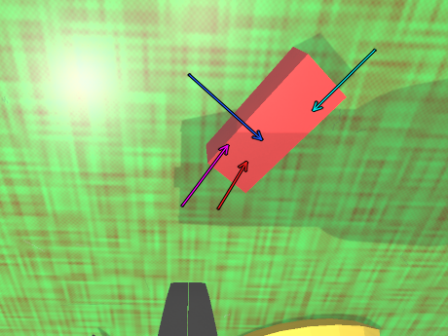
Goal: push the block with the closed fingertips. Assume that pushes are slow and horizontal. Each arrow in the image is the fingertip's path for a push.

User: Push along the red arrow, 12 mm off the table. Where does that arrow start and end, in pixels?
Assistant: From (218, 208) to (246, 162)

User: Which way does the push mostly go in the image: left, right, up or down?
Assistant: up

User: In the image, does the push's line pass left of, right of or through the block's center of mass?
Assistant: Through it

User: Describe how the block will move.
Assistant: It slides along with almost no turn.
